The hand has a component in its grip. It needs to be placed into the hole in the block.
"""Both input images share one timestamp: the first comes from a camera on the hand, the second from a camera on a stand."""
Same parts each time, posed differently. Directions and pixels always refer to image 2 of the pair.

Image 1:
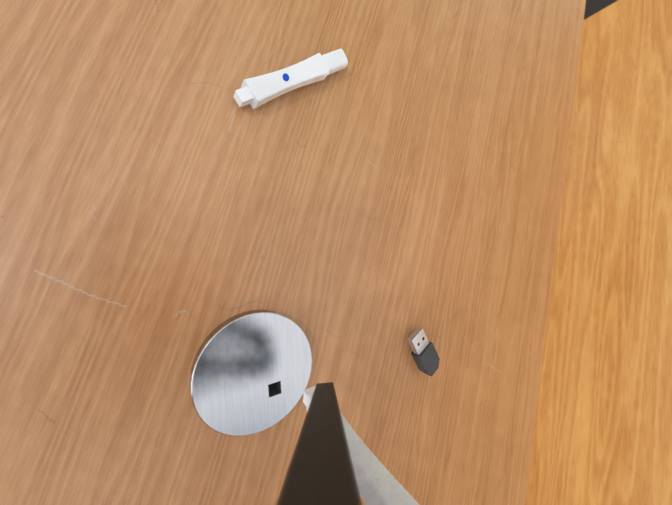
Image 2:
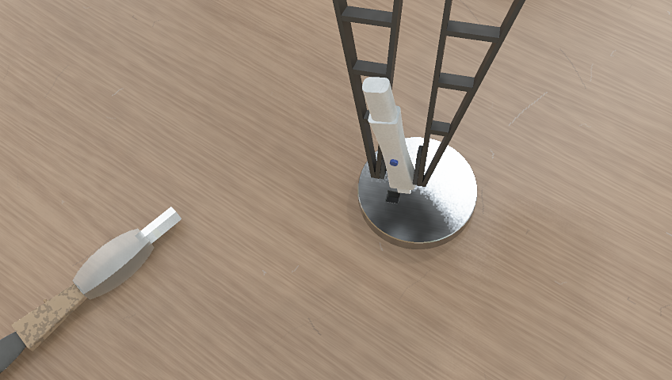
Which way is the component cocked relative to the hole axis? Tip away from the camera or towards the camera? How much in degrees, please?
towards, 1.9°

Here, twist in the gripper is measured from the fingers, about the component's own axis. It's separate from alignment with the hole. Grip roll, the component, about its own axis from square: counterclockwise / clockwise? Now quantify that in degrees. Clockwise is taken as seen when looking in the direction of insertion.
0.0°

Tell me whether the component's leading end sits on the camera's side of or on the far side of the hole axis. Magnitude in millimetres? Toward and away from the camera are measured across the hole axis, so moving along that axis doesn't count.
camera's side, 7.0 mm

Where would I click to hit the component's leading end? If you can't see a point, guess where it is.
(405, 188)

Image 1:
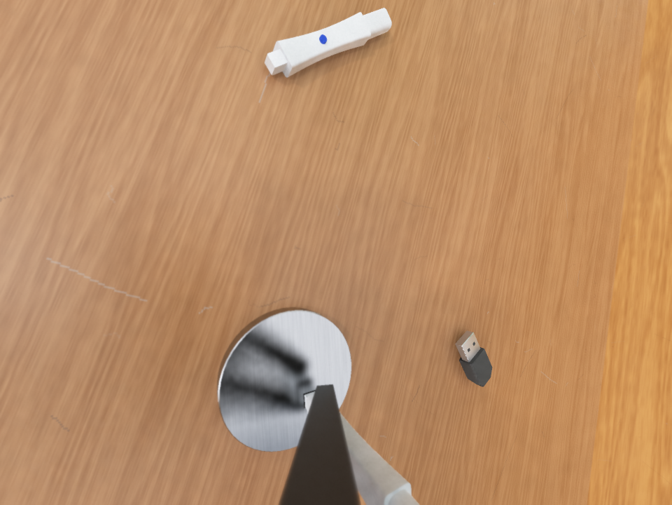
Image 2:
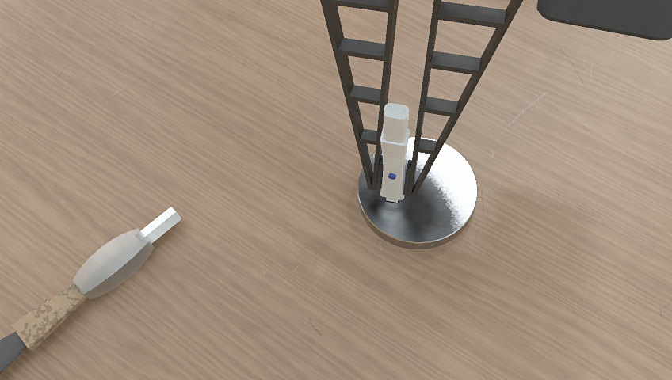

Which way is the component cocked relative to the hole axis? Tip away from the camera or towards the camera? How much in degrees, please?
0.0°

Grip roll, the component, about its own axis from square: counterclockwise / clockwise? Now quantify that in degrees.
0.0°

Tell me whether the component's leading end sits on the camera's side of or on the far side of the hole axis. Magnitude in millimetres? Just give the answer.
0.0 mm

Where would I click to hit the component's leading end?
(392, 196)

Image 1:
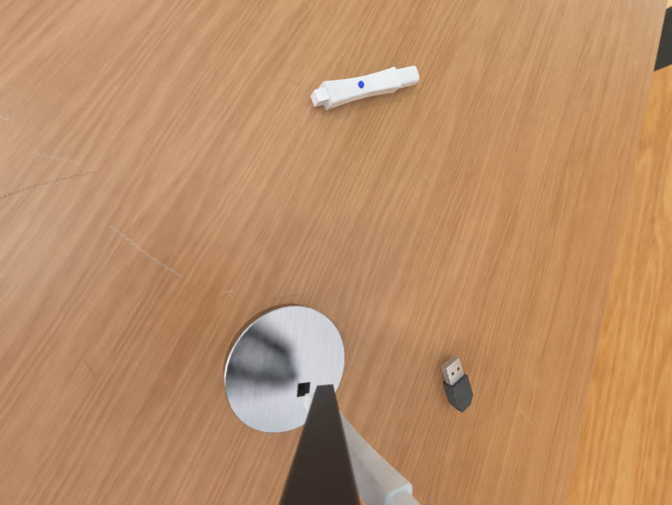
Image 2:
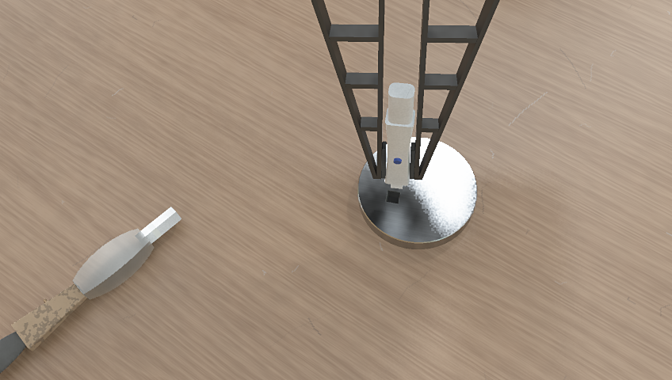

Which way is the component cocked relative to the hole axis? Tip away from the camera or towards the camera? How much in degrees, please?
0.0°

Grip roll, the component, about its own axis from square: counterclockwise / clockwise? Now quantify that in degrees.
clockwise, 5.2°

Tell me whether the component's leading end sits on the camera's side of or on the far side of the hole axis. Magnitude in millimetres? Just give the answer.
far side, 1.1 mm

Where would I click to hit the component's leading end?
(397, 183)
